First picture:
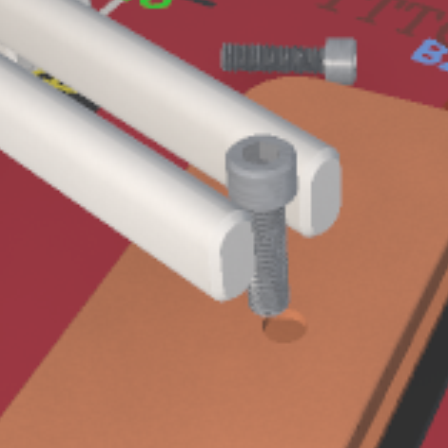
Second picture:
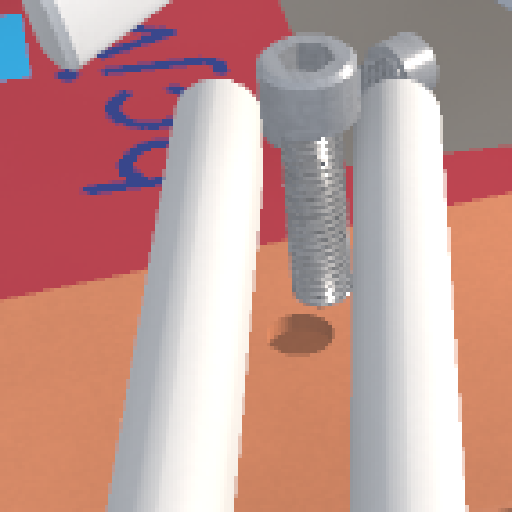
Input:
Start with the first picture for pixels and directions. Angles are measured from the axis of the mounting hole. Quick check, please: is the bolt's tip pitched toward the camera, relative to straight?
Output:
Yes
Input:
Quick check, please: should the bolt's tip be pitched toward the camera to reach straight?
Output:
No
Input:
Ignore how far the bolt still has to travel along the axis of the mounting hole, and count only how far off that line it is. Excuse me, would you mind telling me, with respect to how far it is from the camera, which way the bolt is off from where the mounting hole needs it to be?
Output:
Too near the camera
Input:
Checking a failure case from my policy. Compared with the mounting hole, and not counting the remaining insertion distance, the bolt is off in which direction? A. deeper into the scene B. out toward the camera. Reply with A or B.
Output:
B
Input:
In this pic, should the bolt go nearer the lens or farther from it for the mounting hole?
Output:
Farther
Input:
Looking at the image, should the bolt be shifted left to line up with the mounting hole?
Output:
No
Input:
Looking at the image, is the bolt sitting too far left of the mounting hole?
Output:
Yes
